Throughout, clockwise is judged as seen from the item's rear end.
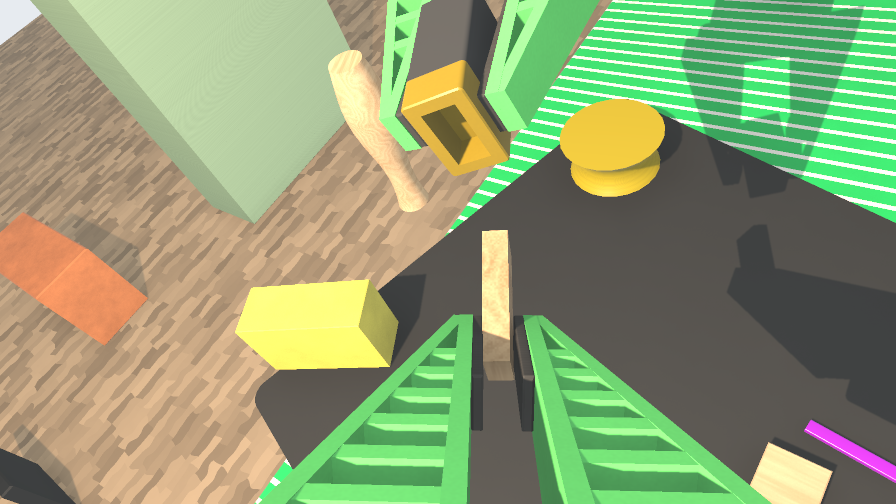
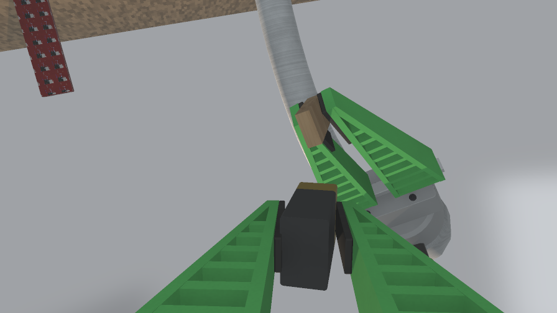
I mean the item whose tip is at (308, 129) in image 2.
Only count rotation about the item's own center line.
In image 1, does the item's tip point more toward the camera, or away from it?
away
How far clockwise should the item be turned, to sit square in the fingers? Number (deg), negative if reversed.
7
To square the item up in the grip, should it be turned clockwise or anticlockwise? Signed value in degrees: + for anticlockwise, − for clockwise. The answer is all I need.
-7
